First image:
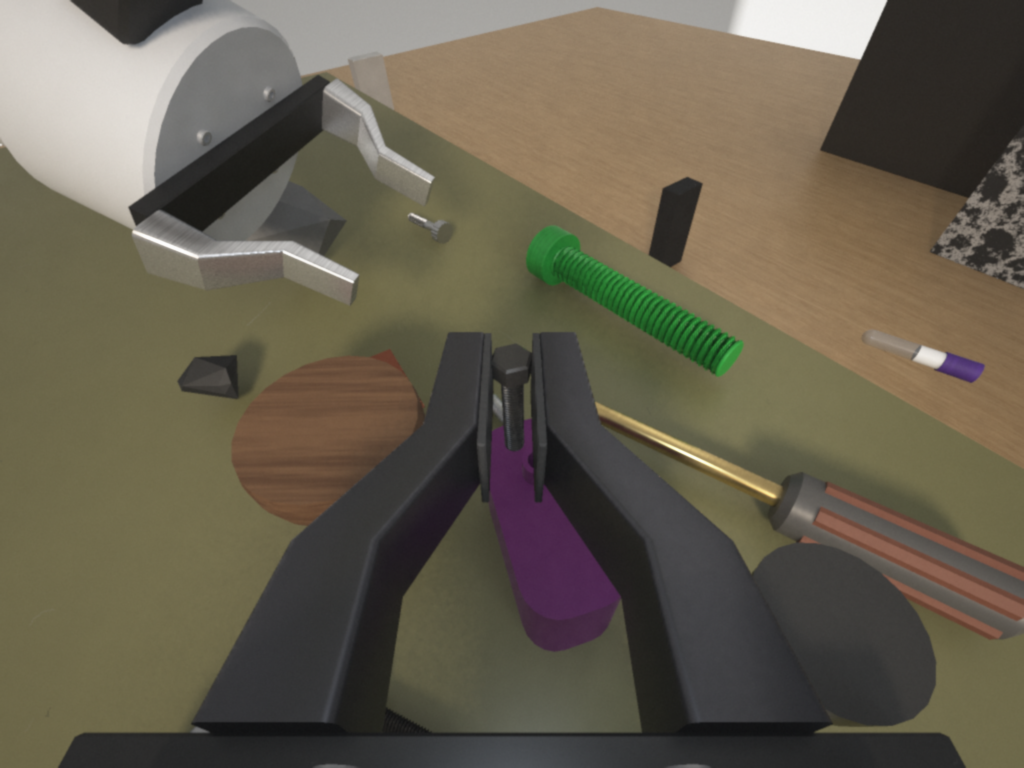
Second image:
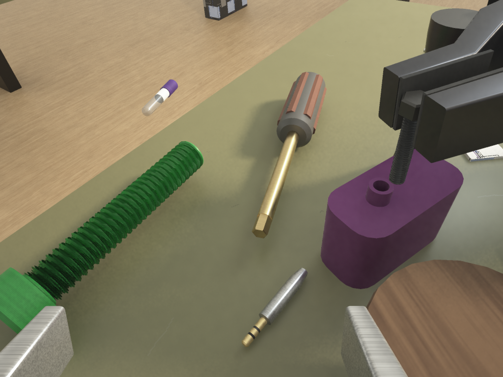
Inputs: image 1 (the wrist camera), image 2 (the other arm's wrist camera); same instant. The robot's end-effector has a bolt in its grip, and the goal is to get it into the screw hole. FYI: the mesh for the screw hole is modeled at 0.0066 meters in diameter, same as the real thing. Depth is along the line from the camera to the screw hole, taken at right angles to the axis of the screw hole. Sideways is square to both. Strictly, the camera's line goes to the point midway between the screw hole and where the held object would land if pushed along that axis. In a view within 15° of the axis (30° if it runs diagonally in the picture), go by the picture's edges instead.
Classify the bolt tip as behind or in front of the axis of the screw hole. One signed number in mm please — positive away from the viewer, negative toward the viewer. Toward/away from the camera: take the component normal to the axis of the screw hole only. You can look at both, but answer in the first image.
-0.1

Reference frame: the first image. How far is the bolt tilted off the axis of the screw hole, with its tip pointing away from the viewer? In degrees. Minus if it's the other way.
-1.8

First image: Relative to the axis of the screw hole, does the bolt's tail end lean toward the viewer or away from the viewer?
Away

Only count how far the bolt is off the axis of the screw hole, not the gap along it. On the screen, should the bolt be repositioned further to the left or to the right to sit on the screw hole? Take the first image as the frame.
It should be repositioned further to the right.

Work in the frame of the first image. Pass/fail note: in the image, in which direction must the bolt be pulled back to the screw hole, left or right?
Right
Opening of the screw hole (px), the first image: [538, 459]
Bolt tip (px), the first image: [514, 443]
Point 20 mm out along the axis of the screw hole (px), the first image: [538, 421]
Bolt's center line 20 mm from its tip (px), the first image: [512, 399]
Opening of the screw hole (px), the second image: [381, 185]
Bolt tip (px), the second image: [396, 179]
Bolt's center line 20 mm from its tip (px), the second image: [407, 137]
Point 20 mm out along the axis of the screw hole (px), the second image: [391, 147]
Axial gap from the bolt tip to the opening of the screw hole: 9.6 mm
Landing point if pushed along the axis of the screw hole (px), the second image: [391, 197]
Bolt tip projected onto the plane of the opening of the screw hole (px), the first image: [515, 460]

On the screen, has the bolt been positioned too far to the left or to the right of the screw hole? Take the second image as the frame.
It has been positioned too far to the right.

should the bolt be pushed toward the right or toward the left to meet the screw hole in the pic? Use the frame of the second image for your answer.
toward the left
